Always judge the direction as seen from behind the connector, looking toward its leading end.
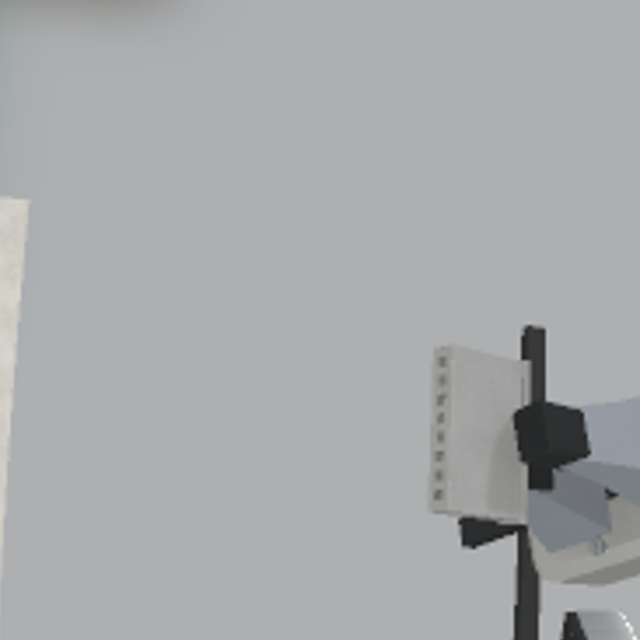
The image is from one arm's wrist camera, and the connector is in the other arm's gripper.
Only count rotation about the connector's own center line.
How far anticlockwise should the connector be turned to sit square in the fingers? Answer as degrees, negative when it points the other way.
-14
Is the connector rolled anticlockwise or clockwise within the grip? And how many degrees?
14° anticlockwise
